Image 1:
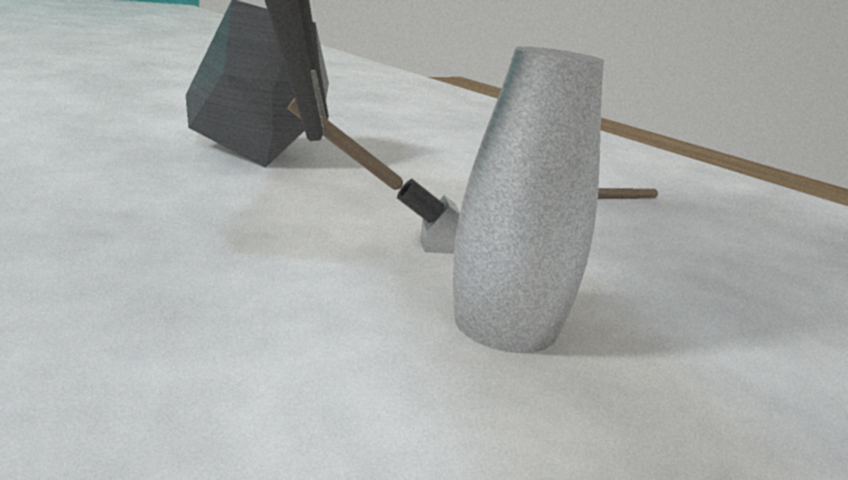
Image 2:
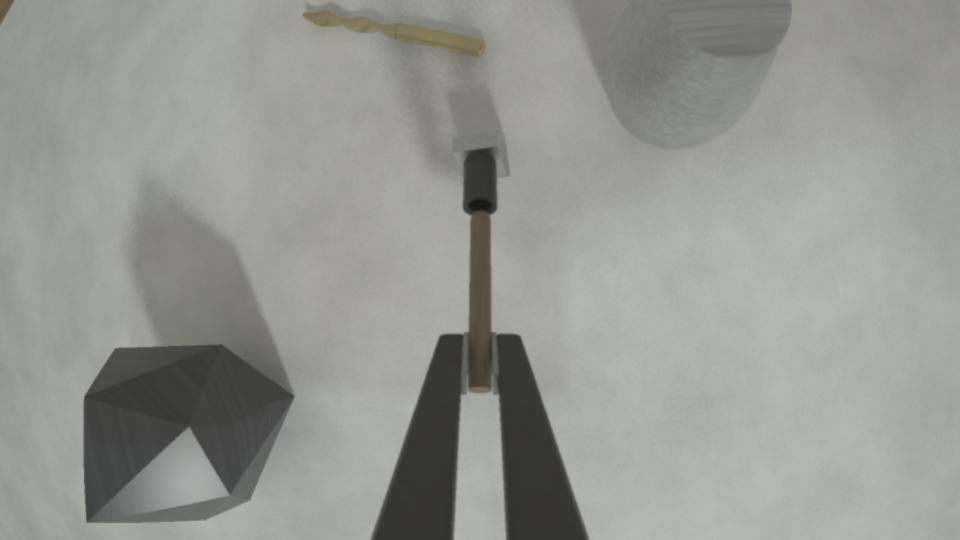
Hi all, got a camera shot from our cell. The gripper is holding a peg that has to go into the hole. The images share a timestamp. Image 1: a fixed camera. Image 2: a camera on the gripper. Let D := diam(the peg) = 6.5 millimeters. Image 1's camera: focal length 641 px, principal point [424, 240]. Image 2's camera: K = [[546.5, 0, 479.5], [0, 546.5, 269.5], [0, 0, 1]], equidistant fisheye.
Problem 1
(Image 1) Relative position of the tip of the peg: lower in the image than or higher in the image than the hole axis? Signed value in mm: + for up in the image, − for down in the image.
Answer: -0.3
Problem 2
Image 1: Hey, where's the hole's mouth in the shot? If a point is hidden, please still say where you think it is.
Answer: [404, 188]
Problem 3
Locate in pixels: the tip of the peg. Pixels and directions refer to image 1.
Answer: [401, 186]
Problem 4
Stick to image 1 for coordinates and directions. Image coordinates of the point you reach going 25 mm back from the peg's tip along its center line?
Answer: [356, 151]
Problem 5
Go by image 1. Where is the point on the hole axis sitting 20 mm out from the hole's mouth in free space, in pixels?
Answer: [369, 161]
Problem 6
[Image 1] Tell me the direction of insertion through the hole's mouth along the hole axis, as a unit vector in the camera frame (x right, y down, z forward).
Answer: [0.75, 0.56, 0.36]
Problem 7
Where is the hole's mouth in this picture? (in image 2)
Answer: [480, 207]
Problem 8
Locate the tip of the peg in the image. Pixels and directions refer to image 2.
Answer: [480, 212]
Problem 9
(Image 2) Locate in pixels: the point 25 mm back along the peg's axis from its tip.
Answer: [480, 282]
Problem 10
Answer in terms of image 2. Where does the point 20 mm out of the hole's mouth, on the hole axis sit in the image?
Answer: [480, 261]
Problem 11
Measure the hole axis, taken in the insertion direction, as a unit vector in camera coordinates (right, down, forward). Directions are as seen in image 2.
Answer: [0.00, -0.88, 0.48]
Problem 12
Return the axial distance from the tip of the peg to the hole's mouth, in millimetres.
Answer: 1.9 mm
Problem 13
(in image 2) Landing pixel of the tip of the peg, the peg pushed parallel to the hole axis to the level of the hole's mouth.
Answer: [480, 207]
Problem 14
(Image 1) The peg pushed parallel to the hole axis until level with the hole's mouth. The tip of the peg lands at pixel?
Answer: [404, 189]
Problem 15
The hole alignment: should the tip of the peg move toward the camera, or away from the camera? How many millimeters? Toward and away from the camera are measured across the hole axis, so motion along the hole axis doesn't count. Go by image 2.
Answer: Toward, 0.2 mm
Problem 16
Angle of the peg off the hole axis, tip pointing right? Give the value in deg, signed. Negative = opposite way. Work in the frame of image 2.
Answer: 0
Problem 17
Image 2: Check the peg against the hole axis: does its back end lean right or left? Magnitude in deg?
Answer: 0°
